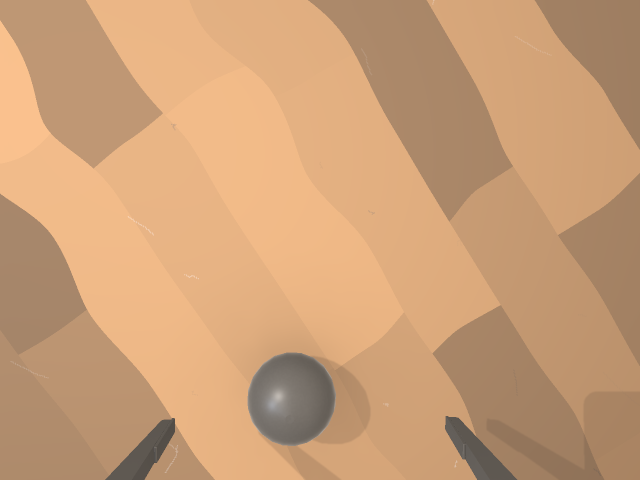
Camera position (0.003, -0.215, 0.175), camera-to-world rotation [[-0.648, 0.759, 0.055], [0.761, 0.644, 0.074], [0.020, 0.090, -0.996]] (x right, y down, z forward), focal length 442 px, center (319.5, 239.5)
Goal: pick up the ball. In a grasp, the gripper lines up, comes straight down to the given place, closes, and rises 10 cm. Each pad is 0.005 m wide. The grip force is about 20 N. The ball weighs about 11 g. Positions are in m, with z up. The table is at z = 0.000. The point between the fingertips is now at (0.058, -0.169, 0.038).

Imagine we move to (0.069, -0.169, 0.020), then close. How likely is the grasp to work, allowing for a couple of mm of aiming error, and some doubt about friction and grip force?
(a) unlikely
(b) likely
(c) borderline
c
